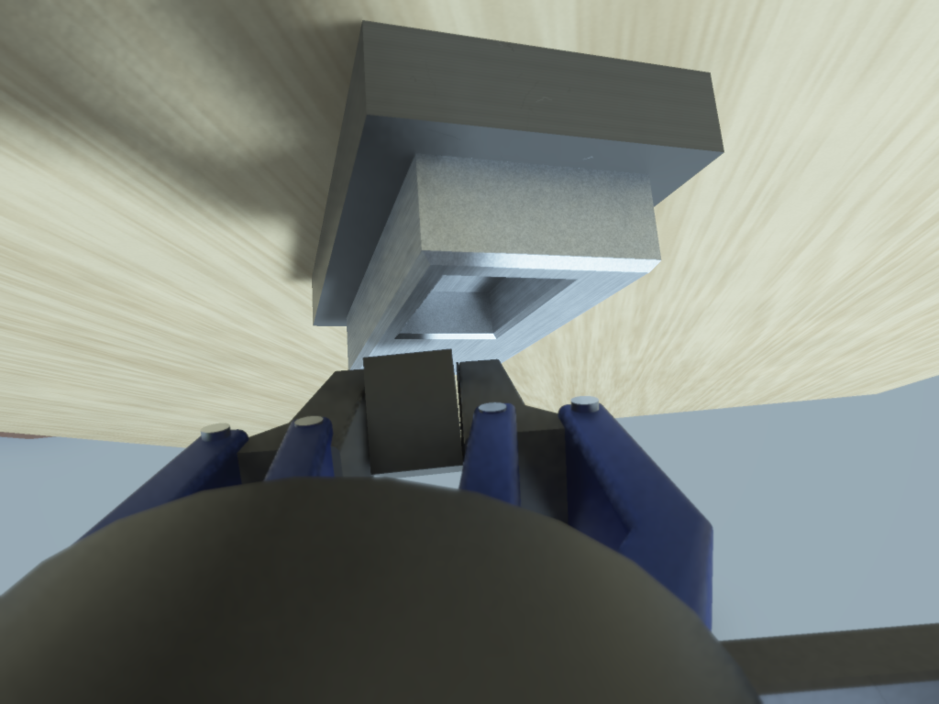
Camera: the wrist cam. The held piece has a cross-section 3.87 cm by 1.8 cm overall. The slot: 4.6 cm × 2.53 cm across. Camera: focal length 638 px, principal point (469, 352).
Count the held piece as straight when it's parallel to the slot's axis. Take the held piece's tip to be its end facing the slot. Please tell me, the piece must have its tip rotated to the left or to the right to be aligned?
To the right.
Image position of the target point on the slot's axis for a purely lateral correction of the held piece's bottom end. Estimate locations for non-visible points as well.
(478, 360)
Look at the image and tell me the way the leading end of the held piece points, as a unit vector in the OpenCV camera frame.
[-0.10, -0.97, 0.21]
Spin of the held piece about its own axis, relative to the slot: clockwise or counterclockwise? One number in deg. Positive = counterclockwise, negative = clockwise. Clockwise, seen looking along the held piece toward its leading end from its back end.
17
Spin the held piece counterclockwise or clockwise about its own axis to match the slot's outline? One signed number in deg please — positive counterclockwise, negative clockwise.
-17
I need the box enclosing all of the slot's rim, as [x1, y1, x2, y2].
[399, 277, 569, 338]
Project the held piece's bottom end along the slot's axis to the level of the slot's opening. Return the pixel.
(412, 324)
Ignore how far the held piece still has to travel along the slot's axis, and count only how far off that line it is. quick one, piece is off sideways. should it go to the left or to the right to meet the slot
to the right
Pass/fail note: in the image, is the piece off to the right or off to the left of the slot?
Off to the left
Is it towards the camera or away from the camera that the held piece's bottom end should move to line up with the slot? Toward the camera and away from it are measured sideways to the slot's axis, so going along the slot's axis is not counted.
towards
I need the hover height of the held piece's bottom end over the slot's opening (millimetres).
11 mm
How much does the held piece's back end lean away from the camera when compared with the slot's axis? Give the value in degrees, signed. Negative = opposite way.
0
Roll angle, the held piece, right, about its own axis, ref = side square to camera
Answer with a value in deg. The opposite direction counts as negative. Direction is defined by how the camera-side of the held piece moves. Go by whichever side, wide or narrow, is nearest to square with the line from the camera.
-4
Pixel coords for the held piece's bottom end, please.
(415, 370)
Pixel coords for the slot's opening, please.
(474, 313)
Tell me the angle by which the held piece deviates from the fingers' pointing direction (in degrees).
65°
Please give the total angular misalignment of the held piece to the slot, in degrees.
2°
